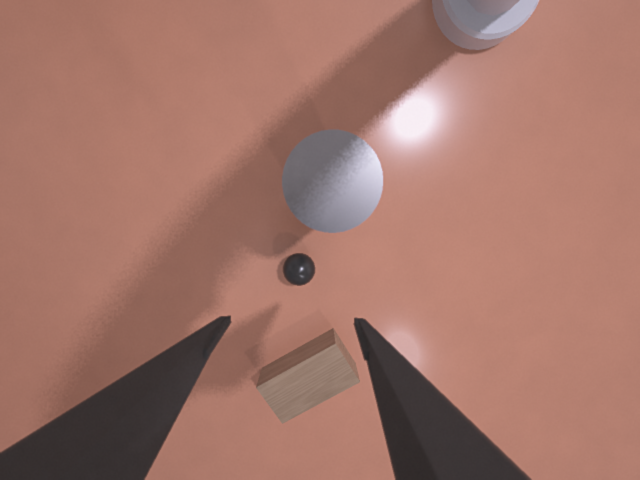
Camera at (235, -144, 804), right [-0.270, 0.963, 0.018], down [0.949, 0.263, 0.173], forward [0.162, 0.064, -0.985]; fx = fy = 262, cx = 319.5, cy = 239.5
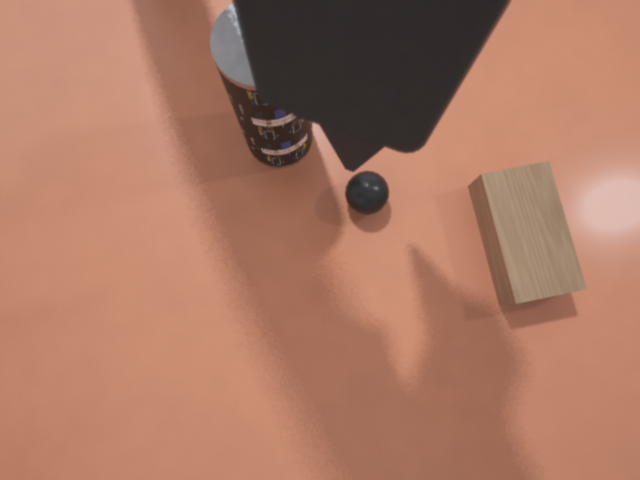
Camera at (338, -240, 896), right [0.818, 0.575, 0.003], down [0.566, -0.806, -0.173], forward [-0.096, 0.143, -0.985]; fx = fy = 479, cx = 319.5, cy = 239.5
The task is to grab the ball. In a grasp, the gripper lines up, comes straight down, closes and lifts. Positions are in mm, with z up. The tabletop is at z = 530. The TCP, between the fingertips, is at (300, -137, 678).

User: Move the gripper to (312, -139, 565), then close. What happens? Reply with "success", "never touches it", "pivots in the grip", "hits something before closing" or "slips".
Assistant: never touches it

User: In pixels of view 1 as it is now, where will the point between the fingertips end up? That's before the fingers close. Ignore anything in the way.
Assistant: (298, 274)

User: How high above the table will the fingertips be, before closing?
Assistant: 35 mm

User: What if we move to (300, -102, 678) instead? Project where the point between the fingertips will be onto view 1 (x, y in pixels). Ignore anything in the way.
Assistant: (358, 336)

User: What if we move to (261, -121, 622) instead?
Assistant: (335, 237)
